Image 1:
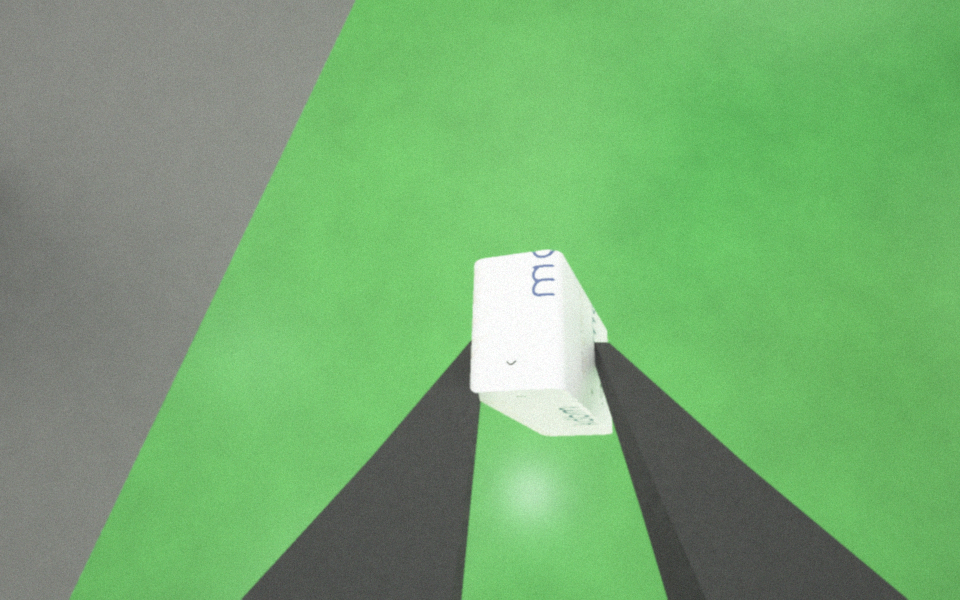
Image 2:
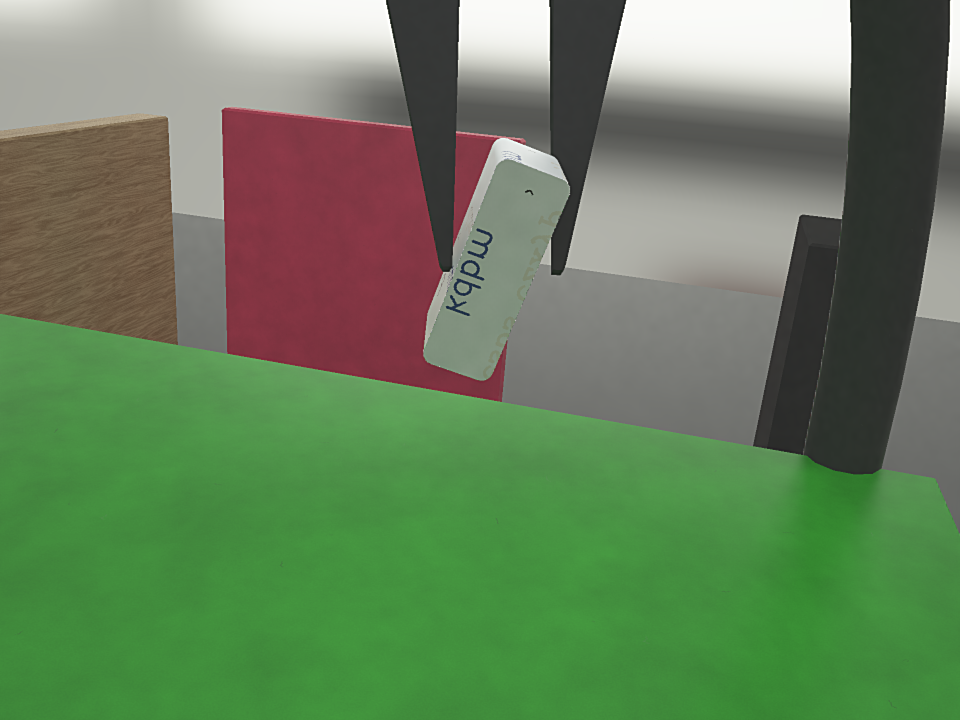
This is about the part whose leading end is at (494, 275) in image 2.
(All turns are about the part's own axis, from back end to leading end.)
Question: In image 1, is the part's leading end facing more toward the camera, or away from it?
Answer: Away

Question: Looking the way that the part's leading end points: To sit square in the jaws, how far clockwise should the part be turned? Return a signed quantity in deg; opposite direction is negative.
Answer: 19.1

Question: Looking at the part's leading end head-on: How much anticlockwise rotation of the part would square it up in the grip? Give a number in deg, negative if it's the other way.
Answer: 19.1

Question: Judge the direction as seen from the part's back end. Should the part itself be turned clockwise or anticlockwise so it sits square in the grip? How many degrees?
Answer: Clockwise, 19.1 deg

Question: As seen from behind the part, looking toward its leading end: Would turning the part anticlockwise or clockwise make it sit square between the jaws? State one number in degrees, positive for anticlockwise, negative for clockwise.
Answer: -19.1
